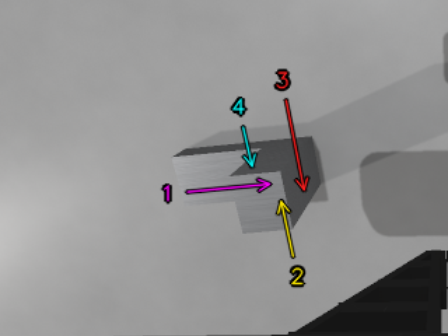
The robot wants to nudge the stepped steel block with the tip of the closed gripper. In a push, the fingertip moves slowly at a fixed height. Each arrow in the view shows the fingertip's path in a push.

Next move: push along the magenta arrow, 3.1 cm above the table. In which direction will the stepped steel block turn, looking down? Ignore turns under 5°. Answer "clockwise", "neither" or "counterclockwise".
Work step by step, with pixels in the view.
The push goes from (187, 191) to (269, 184).
In the view, it goes mostly right.
The center of mass is at (260, 177). Projected to the push's height, it's at (253, 185).
The push's line passes through the center of mass.
Pushing right, through the center of mass, slides it with almost no turn.
Answer: neither
